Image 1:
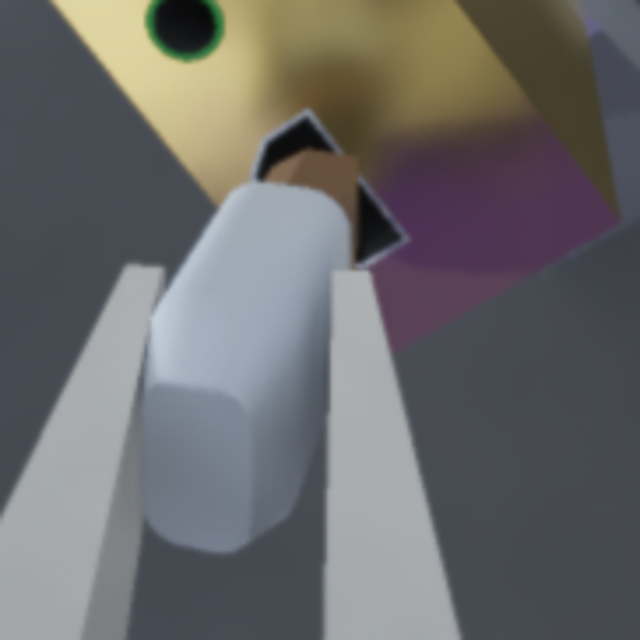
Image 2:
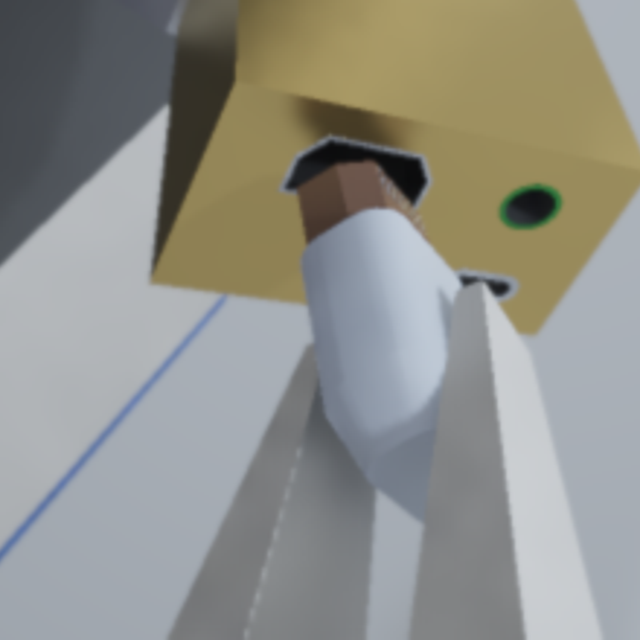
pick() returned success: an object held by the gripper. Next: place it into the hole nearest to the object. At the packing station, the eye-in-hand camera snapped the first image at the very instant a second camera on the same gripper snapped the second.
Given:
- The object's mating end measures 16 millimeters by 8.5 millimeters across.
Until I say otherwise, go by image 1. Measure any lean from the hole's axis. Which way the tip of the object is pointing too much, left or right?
It points too much to the right.
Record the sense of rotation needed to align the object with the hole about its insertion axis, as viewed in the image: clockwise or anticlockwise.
anticlockwise
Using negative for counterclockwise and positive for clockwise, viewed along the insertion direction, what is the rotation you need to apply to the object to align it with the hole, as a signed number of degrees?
-38°
